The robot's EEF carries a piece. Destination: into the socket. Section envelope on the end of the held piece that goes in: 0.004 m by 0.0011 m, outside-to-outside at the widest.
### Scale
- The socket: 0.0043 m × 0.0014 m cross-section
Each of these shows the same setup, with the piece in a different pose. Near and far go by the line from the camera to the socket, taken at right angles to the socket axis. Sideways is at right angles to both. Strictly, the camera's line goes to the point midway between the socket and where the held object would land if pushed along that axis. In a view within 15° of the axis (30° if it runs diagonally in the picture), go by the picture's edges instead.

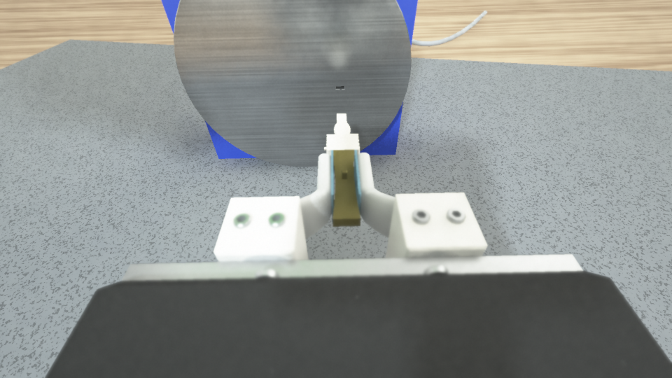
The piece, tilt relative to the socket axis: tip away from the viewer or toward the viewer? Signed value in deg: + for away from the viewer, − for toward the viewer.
0
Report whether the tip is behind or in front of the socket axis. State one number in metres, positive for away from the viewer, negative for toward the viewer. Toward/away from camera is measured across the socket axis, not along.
0.000
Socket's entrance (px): (340, 87)
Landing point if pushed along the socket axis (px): (340, 87)
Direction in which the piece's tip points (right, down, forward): [-0.01, -0.70, 0.72]
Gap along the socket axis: 0.025 m

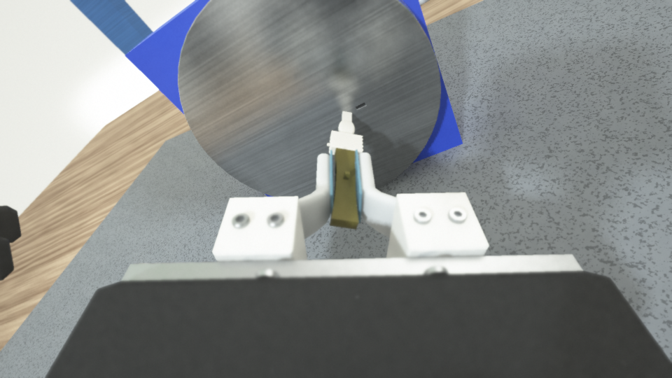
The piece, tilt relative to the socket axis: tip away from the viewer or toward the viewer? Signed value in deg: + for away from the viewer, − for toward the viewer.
0
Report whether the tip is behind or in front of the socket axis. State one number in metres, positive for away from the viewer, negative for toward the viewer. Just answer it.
0.002
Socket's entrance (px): (360, 106)
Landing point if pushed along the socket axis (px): (347, 112)
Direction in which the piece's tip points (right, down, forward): [0.04, -0.71, 0.70]
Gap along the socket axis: 0.000 m

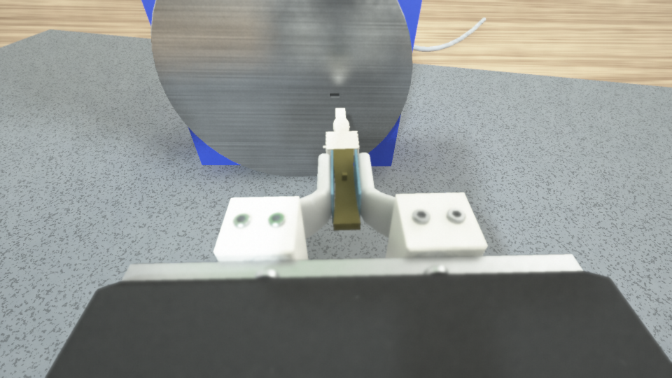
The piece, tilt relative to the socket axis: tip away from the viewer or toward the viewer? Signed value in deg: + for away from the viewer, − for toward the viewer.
-5
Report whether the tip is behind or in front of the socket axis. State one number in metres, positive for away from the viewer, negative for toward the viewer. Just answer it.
0.000
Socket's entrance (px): (334, 95)
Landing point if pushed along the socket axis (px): (339, 95)
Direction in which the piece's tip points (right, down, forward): [-0.02, -0.75, 0.66]
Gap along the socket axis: 0.012 m

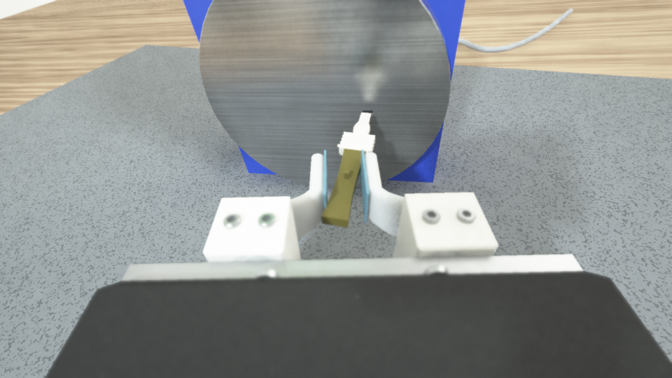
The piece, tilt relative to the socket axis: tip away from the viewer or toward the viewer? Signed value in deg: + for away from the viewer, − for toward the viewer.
-1
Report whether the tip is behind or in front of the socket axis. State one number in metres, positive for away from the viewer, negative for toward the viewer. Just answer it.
-0.002
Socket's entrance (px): (367, 112)
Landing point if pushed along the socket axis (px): (367, 107)
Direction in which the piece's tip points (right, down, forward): [0.22, -0.69, 0.69]
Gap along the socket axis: 0.005 m

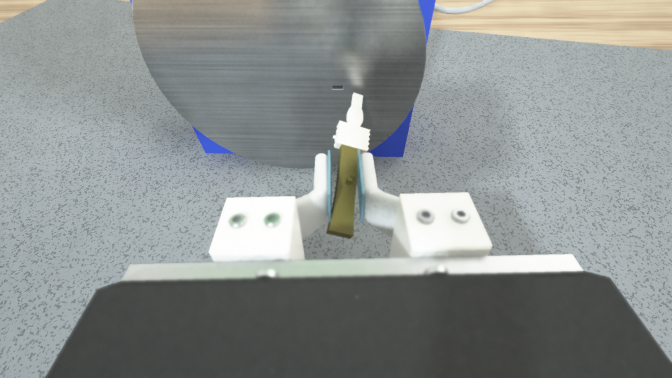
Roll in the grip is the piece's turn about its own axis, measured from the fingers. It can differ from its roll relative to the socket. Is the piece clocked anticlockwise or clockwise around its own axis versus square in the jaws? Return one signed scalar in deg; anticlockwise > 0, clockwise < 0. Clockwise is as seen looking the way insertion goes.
-17
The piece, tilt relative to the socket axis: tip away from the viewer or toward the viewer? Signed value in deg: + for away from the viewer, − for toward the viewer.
-10
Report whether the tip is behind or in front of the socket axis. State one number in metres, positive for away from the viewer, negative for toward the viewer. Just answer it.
0.001
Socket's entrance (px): (337, 87)
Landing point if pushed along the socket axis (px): (357, 91)
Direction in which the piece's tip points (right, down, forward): [0.13, -0.87, 0.48]
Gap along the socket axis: 0.003 m

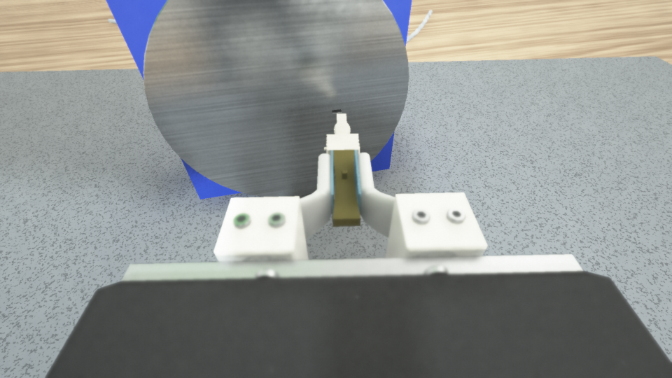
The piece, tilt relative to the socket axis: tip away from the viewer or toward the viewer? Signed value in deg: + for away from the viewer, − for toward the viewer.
4
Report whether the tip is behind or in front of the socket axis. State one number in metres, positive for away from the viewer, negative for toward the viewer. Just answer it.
-0.003
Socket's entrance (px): (336, 111)
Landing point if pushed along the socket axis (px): (337, 105)
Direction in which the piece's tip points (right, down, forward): [-0.01, -0.70, 0.72]
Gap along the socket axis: 0.008 m

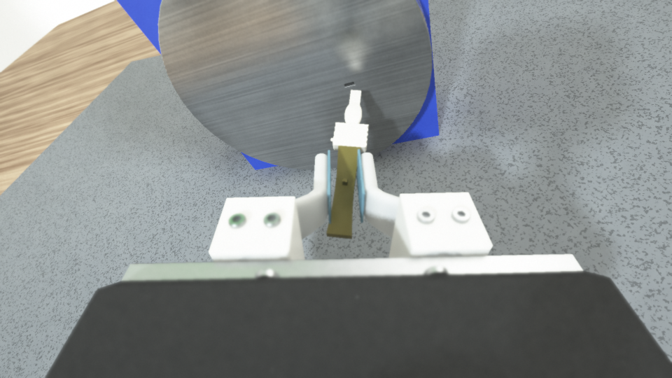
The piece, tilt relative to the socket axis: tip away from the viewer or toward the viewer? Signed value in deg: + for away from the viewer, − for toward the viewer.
-11
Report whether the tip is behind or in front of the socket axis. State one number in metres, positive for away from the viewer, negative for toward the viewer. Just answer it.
-0.002
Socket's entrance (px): (349, 84)
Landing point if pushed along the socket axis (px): (356, 80)
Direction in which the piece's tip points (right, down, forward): [0.12, -0.90, 0.43]
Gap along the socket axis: 0.007 m

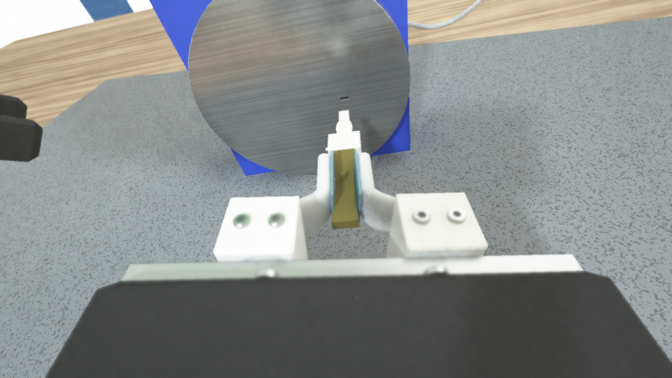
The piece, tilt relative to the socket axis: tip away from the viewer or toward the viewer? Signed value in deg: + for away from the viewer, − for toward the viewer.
0
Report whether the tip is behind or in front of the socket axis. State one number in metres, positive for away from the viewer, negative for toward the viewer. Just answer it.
-0.010
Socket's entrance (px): (344, 98)
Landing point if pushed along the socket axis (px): (341, 80)
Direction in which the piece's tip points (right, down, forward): [0.01, -0.72, 0.69]
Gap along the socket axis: 0.028 m
